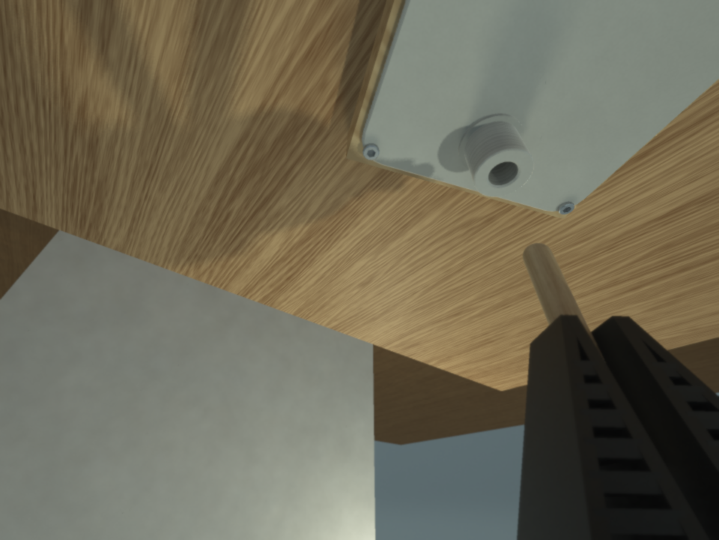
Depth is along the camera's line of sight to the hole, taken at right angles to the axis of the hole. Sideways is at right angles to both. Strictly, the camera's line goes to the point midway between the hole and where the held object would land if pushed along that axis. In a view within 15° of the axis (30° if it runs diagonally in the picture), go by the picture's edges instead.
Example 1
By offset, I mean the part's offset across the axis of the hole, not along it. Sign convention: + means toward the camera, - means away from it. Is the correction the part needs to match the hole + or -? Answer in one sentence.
The correction is +.

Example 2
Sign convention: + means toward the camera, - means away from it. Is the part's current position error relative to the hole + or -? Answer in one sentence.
The error is -.

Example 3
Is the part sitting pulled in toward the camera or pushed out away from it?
Pushed out away from the camera, 5 mm.
